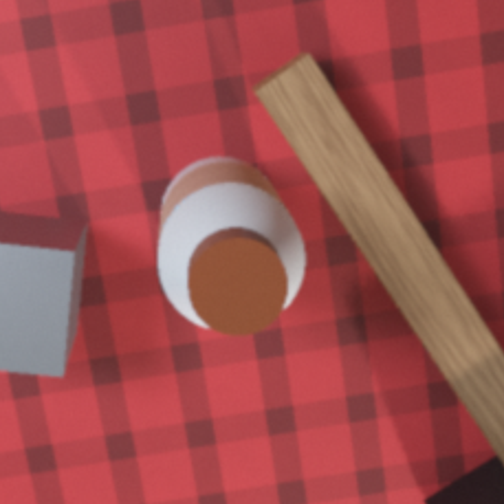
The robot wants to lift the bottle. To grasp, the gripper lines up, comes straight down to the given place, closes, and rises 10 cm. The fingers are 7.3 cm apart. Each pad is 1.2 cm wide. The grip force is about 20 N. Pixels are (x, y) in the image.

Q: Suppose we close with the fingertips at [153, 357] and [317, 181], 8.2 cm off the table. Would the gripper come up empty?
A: No
